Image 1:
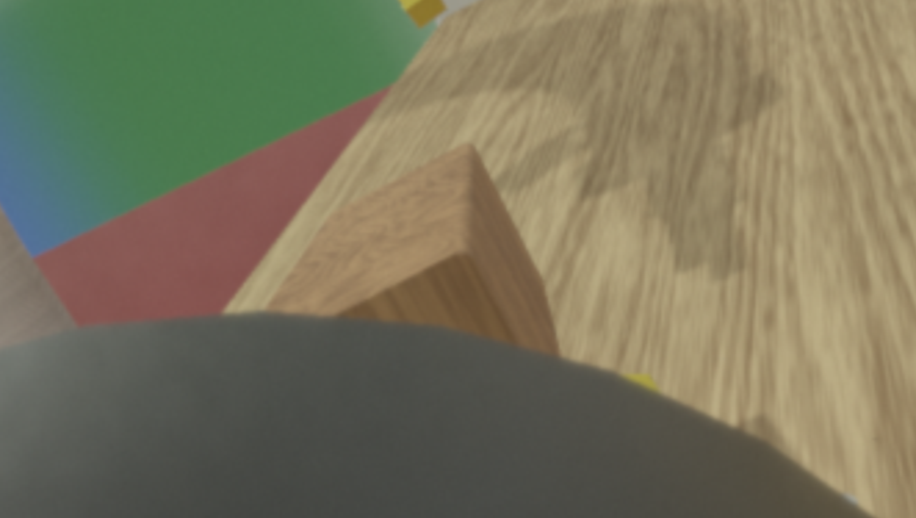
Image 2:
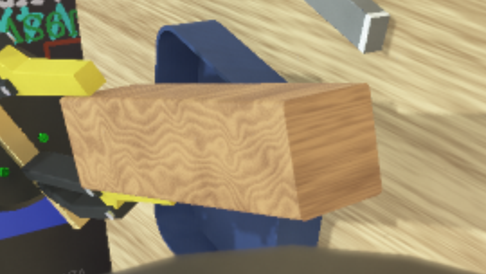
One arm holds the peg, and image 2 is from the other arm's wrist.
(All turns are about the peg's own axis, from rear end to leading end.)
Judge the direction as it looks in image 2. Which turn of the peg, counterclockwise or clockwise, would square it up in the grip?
counterclockwise
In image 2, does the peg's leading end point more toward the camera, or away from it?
toward
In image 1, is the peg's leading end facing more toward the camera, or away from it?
away
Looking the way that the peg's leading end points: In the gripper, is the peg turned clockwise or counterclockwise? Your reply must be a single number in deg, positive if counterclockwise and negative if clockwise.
+27
